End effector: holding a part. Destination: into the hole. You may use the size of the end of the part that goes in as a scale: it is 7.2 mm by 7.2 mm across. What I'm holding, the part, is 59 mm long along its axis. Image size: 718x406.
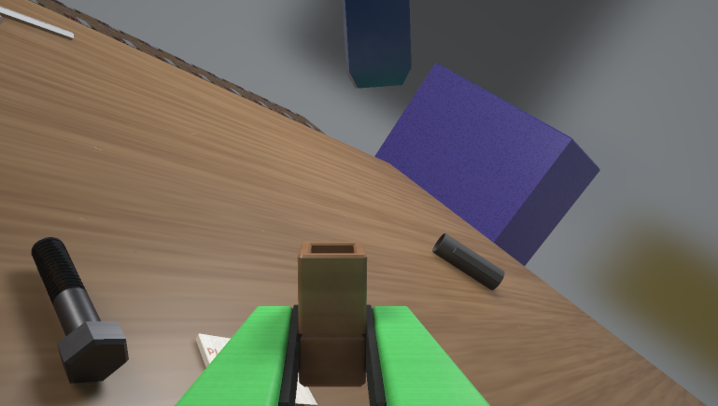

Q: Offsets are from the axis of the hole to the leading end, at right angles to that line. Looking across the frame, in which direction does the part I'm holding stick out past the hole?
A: To the right.

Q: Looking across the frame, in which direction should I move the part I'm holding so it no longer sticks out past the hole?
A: To the left.

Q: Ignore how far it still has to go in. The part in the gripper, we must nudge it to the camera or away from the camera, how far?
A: Away from the camera, 24.0 mm.

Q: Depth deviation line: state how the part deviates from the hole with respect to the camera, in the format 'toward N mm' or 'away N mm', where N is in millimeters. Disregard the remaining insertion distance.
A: toward 24.0 mm

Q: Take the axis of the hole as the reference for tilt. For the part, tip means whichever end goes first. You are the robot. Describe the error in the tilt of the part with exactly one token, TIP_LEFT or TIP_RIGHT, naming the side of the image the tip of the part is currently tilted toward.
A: TIP_RIGHT

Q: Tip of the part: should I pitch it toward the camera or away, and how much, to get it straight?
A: Toward, 5°

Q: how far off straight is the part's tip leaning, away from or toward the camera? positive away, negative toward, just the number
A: +5°

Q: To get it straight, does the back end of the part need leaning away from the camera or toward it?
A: Away from the camera
